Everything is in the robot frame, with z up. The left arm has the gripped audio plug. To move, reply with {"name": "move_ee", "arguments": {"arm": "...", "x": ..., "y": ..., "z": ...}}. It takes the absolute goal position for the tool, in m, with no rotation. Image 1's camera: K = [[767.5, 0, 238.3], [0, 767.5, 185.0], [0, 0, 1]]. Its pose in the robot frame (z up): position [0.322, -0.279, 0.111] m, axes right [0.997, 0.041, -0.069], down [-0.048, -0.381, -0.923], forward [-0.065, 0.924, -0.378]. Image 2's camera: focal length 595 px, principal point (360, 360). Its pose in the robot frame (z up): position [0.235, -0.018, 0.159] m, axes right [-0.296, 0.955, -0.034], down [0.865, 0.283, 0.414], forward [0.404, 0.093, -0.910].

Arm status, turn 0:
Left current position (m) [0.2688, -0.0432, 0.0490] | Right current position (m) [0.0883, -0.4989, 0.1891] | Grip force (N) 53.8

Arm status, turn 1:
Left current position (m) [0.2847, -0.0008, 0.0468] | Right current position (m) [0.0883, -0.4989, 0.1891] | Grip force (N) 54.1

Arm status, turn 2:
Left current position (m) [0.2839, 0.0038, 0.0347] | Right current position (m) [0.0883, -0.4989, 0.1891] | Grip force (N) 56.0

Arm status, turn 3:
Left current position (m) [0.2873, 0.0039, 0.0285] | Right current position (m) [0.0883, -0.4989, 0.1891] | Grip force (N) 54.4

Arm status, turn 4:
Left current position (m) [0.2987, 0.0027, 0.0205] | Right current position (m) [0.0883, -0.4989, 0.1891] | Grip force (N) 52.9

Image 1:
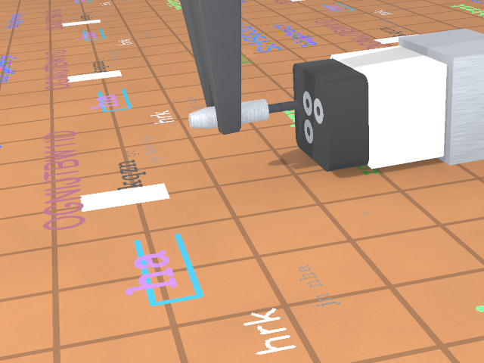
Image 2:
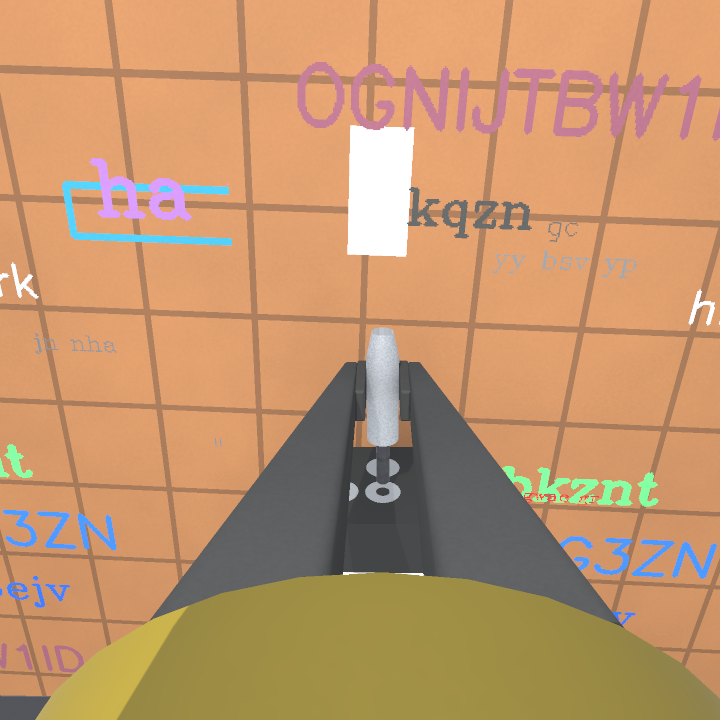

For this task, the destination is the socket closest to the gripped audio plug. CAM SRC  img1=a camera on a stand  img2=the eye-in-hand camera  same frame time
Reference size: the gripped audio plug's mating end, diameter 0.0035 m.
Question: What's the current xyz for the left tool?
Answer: [0.2987, 0.0027, 0.0205]

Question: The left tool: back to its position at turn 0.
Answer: {"name": "move_ee", "arguments": {"arm": "left", "x": 0.2688, "y": -0.0432, "z": 0.0490}}

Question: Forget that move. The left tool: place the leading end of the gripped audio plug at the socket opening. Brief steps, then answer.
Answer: Now at [0.2987, 0.0027, 0.0205]
Move by [0.0032, 0.0010, -0.0001]
x: 0.2987 + 0.0032 = 0.3019
y: 0.0027 + 0.0010 = 0.0037
z: 0.0205 - 0.0001 = 0.0204
Answer: {"name": "move_ee", "arguments": {"arm": "left", "x": 0.3019, "y": 0.0037, "z": 0.0204}}

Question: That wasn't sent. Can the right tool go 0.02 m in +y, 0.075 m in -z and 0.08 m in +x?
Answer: {"name": "move_ee", "arguments": {"arm": "right", "x": 0.1683, "y": -0.4789, "z": 0.1141}}
